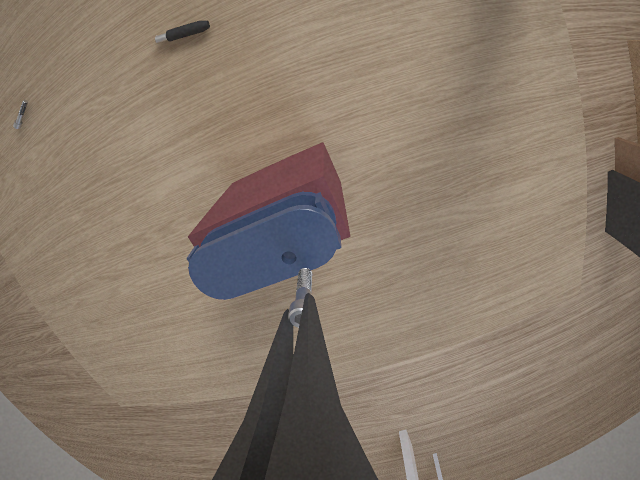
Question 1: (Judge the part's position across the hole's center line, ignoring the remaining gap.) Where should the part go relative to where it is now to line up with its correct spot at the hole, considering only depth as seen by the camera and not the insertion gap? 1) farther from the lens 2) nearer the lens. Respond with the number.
2
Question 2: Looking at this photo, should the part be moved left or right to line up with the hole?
It should be moved left.
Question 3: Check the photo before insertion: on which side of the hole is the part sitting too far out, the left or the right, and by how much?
The right, 10 mm
